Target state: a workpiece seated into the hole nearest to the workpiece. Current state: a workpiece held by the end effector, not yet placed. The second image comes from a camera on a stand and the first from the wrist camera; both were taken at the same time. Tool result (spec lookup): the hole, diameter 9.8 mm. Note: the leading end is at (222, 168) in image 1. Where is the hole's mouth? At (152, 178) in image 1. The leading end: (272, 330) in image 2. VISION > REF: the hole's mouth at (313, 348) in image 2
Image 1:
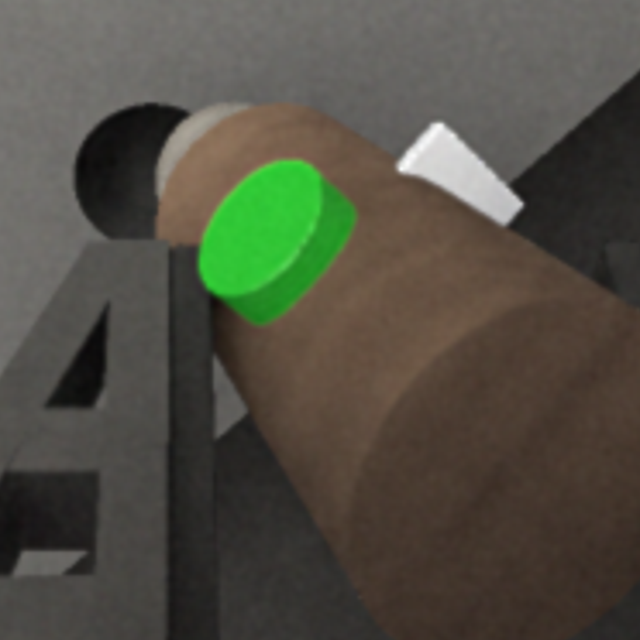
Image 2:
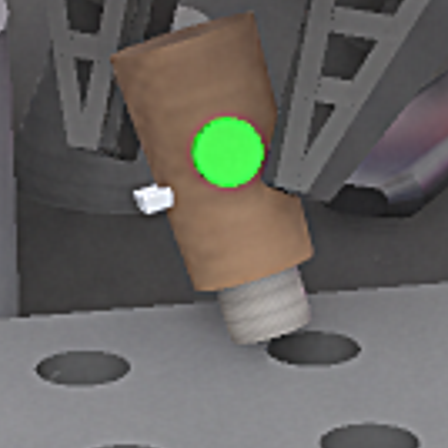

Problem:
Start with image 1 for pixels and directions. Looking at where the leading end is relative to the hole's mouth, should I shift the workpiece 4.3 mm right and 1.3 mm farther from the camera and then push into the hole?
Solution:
Not yet. That move goes the wrong way. Swing the workpiece's back end 19.9° left, pivoting on its leading end. Shift the workpiece 4.3 mm left and 1.3 mm farther from the camera. Then guide it straight in.

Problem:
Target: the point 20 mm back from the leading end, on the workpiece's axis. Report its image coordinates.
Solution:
(379, 328)

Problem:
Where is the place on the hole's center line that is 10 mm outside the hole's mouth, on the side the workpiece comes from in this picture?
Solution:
(148, 251)

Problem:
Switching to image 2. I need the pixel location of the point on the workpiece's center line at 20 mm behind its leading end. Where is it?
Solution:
(216, 149)

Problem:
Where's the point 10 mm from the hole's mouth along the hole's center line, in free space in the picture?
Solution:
(313, 259)

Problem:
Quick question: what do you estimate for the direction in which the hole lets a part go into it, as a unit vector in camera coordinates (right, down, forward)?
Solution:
[0.02, 0.94, 0.35]

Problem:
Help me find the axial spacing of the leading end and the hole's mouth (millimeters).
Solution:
1.6

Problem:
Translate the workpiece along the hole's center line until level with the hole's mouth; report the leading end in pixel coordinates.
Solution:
(272, 344)

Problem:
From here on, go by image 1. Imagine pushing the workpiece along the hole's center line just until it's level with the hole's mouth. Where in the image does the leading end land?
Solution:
(222, 158)

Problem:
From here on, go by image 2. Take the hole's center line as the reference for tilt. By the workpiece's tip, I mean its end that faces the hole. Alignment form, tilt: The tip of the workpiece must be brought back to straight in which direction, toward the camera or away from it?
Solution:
The tip must be brought back 11.3° away from the camera.

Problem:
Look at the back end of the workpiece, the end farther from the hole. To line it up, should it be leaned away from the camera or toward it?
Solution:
Toward it
